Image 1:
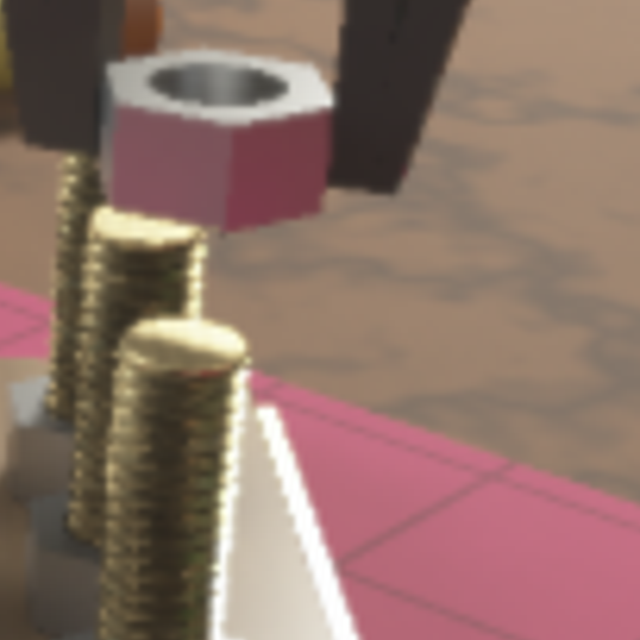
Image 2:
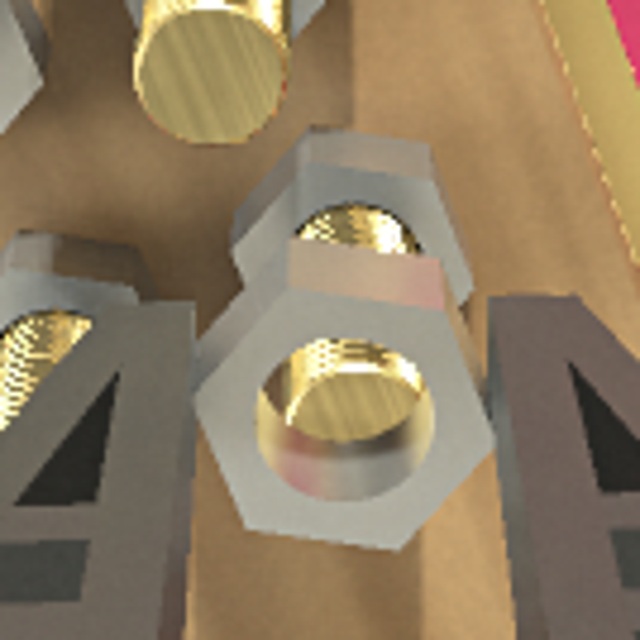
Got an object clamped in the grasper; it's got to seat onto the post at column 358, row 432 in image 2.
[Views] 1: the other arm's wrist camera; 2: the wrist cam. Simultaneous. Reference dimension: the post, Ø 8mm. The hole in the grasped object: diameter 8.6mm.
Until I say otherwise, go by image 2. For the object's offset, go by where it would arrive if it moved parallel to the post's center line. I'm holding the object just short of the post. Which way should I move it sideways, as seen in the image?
Right.
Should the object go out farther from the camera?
Yes
